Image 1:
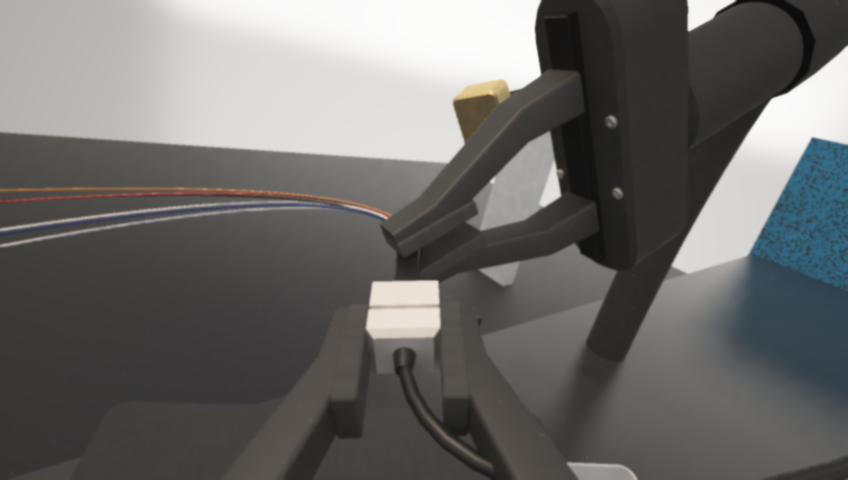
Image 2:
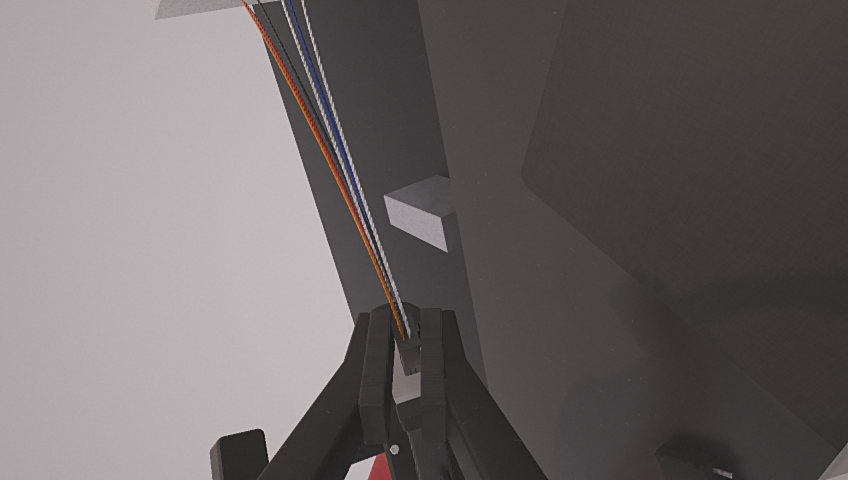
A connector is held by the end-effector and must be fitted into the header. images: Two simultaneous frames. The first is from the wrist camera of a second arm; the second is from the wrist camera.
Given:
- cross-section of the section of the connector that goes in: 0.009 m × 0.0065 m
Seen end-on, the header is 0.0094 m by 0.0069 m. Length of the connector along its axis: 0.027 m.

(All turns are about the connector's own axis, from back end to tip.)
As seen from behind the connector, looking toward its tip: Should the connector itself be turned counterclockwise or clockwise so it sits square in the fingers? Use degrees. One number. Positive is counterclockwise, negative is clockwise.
-16
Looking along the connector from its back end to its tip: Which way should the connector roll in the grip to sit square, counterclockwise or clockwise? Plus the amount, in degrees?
16 degrees clockwise
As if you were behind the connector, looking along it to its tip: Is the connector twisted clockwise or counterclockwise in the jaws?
counterclockwise
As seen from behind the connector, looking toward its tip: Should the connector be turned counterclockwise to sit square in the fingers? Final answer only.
no
